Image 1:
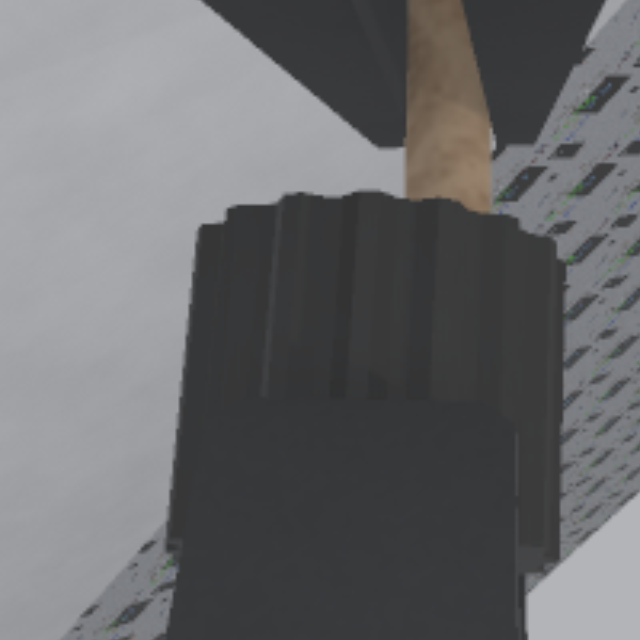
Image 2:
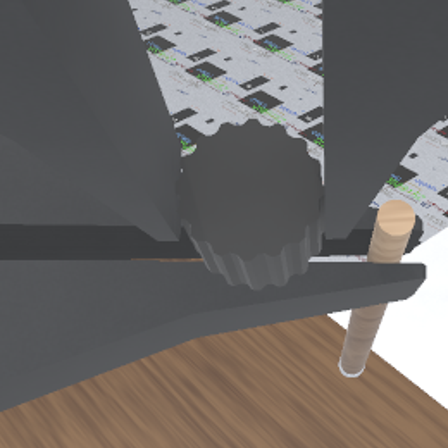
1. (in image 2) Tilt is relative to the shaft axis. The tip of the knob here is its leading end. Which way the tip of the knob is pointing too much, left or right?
It points too much to the right.
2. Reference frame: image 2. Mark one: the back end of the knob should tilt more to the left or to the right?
right
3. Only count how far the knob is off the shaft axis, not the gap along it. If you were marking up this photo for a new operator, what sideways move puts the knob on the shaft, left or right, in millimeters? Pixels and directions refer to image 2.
Right, 26.3 mm
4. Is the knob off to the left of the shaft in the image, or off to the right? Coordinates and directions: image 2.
It's off to the left.
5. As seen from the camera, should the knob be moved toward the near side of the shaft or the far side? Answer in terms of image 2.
far
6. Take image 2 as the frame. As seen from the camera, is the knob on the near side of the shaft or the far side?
near
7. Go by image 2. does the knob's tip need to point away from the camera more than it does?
no
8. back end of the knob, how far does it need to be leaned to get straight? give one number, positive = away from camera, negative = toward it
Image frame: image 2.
+1.9°
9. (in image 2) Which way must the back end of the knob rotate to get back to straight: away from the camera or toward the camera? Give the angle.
Away from the camera, 1.9°
